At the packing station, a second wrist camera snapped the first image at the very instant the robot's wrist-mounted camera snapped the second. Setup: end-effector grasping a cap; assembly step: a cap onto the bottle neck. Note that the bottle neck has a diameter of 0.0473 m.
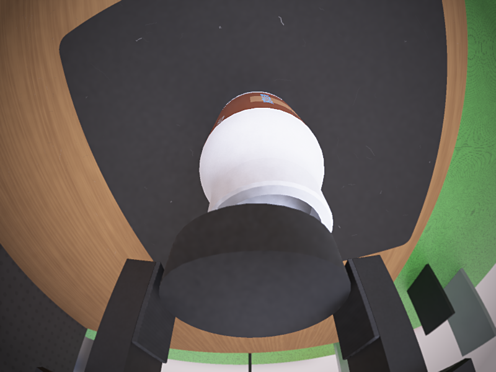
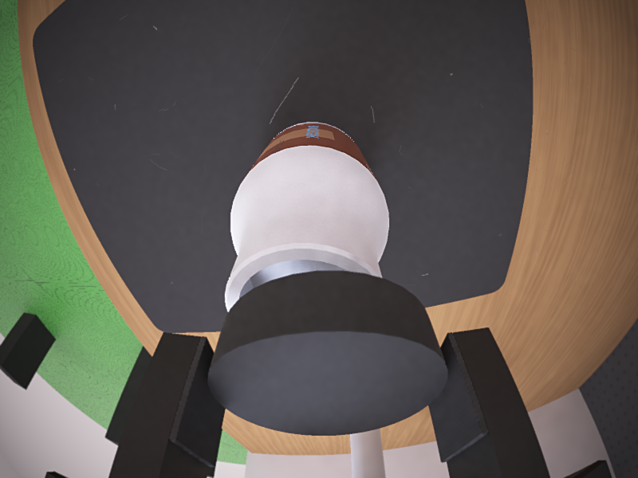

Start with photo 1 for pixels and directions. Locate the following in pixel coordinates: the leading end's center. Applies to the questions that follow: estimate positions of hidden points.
[254, 268]

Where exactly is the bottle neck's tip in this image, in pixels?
[269, 238]

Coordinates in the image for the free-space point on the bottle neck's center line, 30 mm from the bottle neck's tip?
[277, 316]

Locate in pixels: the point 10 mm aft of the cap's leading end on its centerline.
[255, 295]

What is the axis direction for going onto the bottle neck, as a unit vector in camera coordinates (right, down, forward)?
[0.00, -0.54, 0.84]

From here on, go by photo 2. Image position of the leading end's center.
[327, 349]

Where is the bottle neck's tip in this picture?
[305, 313]

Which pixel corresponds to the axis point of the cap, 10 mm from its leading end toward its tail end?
[327, 384]

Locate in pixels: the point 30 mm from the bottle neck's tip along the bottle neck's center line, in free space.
[301, 411]

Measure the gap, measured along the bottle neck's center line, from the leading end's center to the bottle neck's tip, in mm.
13.0

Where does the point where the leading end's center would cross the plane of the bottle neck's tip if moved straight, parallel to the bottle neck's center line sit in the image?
[326, 312]

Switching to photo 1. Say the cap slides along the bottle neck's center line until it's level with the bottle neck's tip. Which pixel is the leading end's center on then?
[253, 239]
